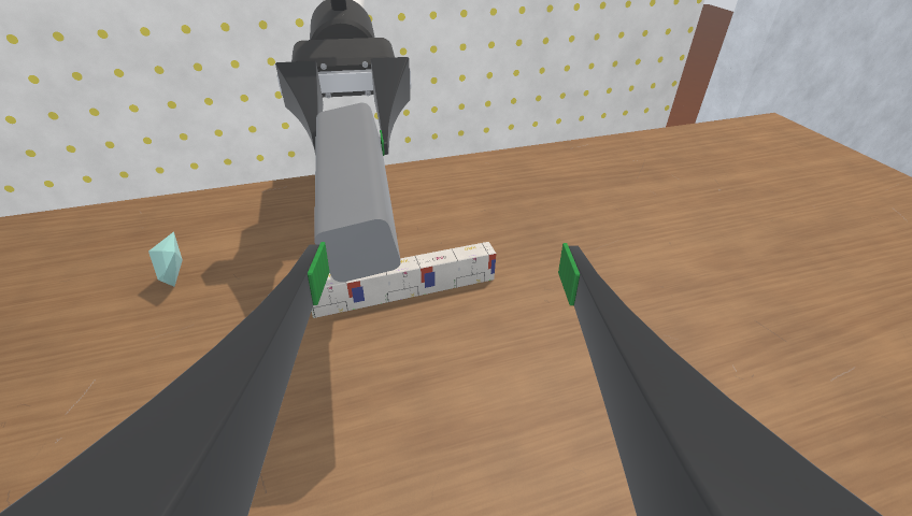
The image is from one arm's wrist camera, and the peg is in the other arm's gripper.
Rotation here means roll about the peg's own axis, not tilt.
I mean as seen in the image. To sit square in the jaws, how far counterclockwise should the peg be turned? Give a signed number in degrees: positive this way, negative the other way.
-10
